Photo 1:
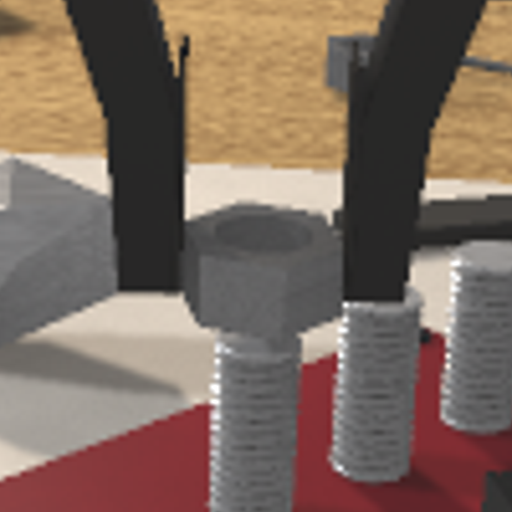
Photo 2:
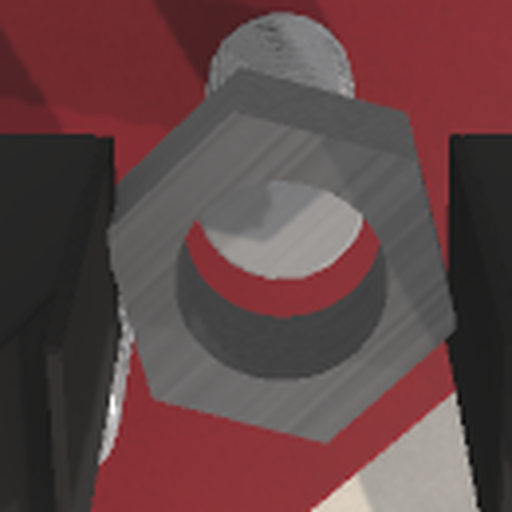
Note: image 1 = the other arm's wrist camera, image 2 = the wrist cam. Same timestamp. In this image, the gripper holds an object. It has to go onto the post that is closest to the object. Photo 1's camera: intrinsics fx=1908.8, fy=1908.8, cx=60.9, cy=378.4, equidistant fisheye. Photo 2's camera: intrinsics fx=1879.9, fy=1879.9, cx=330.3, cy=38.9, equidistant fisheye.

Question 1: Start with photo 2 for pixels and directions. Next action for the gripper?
It's lined up and straight, so push it straight on.
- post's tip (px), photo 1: [258, 338]
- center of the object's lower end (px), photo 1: [259, 305]
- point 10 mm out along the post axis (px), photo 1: [262, 269]
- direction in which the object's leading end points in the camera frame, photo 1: [-0.01, 0.88, 0.47]
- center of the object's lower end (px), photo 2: [283, 225]
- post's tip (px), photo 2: [281, 202]
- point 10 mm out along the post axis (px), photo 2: [281, 259]
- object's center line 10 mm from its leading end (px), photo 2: [281, 282]
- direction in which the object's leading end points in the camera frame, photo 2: [-0.01, -0.25, 0.97]
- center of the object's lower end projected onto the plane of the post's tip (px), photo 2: [282, 197]
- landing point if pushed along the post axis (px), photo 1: [258, 339]
